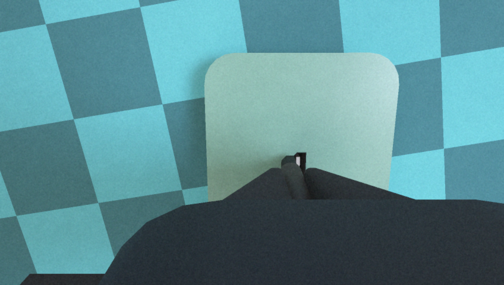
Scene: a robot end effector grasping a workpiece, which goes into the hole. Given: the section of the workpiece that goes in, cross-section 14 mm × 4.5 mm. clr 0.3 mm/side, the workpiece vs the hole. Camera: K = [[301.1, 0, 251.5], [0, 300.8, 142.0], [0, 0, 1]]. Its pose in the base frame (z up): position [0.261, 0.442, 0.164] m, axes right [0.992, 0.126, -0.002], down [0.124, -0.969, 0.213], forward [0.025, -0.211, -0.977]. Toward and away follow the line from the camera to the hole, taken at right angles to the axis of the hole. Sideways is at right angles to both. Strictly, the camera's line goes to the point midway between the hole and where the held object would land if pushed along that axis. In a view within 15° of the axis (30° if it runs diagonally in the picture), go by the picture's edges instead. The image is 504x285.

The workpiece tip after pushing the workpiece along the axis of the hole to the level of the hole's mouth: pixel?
(286, 171)
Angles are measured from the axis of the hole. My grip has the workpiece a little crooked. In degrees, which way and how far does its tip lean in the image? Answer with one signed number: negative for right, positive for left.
-3°
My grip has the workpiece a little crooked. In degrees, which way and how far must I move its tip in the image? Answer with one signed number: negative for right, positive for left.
3°
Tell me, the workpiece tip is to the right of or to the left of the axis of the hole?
Left
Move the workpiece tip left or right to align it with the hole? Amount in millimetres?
4.0 mm right
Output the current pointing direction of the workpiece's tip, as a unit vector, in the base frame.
[-0.02, 0.13, -0.99]
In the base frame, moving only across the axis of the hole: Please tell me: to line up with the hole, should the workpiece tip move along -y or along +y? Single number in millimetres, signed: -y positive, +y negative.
-0.4
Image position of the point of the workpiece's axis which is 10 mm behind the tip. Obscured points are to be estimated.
(289, 185)
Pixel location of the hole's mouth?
(298, 171)
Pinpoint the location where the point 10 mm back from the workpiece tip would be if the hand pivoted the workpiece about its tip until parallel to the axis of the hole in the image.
(290, 181)
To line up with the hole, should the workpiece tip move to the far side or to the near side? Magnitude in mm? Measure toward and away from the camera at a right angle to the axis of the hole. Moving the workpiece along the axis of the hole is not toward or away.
1.8 mm to the far side
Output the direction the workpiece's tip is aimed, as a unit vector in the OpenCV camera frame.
[0.00, -0.34, 0.94]
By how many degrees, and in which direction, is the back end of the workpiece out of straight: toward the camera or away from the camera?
7°, away from the camera
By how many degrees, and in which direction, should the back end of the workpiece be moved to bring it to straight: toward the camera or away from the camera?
7°, toward the camera
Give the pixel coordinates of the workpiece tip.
(286, 172)
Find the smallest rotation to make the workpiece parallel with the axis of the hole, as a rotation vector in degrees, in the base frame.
[-8, -1, 0]
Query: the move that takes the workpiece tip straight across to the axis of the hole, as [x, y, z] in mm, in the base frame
[4.3, 0.4, 0.0]
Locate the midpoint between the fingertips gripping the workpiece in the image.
(292, 191)
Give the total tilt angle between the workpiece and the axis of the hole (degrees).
8
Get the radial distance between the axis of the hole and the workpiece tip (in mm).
4.4
